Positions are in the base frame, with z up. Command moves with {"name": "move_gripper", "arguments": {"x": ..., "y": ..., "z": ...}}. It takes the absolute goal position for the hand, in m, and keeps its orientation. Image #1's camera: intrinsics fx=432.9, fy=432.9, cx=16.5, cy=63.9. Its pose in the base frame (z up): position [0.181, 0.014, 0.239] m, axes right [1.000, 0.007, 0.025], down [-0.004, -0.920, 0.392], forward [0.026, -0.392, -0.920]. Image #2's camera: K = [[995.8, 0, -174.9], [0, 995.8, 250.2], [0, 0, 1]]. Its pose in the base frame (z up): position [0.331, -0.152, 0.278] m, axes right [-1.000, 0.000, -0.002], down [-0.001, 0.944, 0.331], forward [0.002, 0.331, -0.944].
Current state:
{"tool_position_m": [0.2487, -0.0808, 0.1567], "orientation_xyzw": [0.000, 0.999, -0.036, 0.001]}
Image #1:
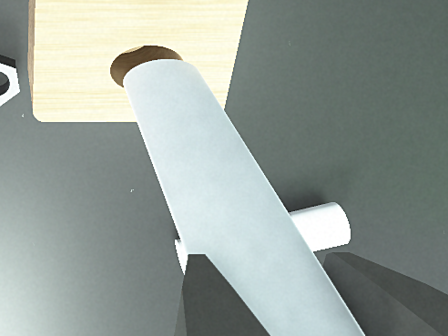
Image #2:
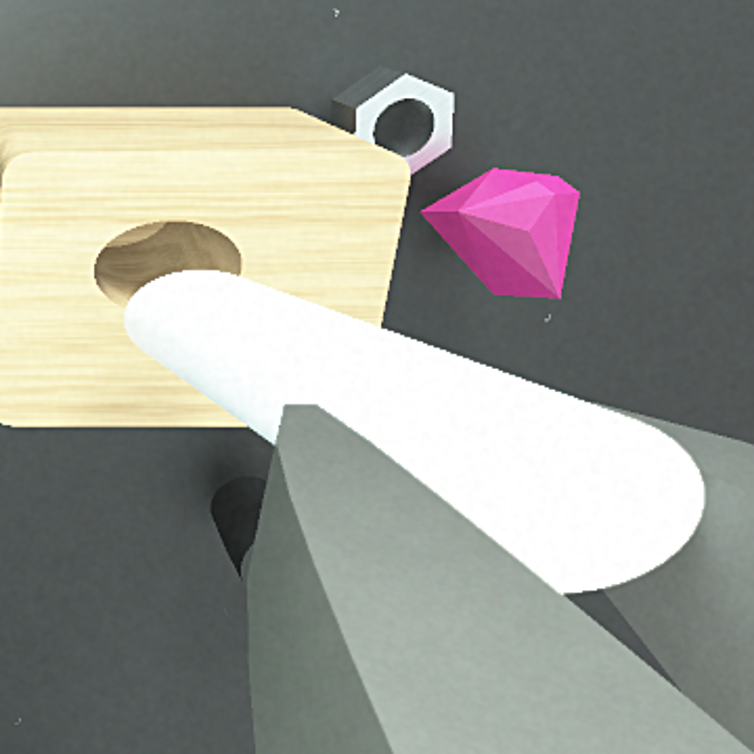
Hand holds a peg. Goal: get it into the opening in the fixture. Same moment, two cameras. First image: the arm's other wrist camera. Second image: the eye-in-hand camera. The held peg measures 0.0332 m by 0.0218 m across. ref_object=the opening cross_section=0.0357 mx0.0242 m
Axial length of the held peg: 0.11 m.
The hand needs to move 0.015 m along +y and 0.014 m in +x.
{"name": "move_gripper", "arguments": {"x": 0.2627, "y": -0.0658, "z": 0.1567}}
